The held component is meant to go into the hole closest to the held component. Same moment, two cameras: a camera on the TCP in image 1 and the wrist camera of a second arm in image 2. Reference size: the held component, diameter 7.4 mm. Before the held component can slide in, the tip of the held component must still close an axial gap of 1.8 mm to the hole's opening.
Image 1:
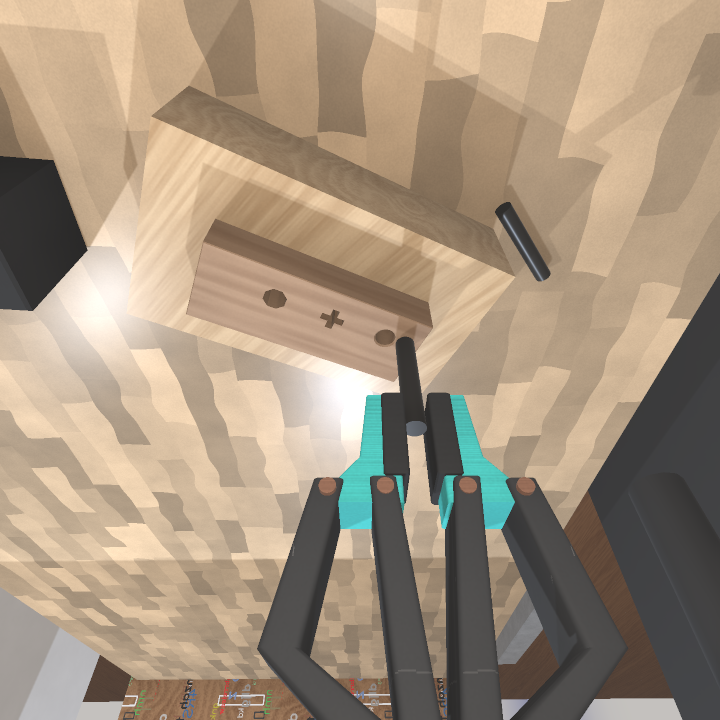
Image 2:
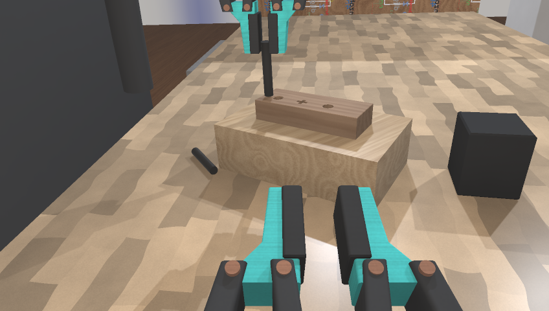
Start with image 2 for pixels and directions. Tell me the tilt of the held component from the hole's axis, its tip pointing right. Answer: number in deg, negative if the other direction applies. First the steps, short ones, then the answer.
Tip at [268, 95]
30 mm back along its center line: [266, 59]
If it were straight, that would be at [267, 58]
The difference has a component of 0.4 px left
At about 1.27 px/mm, that's 0.4 / 1.27 = 0.3 mm
Its rear end leans asin(0.3 / 30) = 1° that way, so its tip points right
Answer: 1

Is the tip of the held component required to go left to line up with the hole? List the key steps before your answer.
Tip at [268, 95], hole at [277, 97]
Gap along the axis ≈ 1.8 mm
Pushed straight in, it lands at [269, 97]
Its miss has a component of 8.9 px left
Scale that way ≈ 1.22 px/mm
Offset = 8.9 / 1.22 = 7.3 mm
Answer: No

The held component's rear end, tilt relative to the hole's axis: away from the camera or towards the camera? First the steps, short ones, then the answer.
If it were straight, the held component would be seen about 71° from end-on
It's seen about 68° from end-on
Its rear end leans 71 - 68 = 3° towards the camera, so its tip points away from the camera
Answer: Towards

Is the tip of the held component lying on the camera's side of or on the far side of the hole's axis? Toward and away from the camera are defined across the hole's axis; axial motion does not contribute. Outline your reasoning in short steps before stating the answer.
Image 2: tip at [268, 95], hole at [277, 97]
Image 1: tip at [404, 344], hole at [385, 338]
Let g be the gap along the axis, d the offset away from image 2's camera, and s the offset to the right in image 2
s ≈ -7.3 mm
In image 2 it looks 2.6 mm out along the axis: 0.94 g + 0.33 d = 2.6
In image 1 it looks 2.8 mm out along the axis: 0.65 g + 0.76 d + 0.05 s = 2.8
Solving: g = 1.9 mm, d = 2.6 mm
Answer: Far side
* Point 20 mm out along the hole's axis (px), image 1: [387, 374]
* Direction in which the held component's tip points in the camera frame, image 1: [-0.01, -0.64, 0.77]
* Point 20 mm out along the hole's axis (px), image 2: [276, 73]
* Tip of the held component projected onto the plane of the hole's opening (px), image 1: [404, 341]

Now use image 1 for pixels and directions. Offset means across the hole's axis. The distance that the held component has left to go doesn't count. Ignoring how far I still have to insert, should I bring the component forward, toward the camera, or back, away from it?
I should bring it forward.

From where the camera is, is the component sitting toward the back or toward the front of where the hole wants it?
back

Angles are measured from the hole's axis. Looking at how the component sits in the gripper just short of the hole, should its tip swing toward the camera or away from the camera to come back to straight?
Its tip should swing 3° toward the camera.

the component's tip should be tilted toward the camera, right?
yes
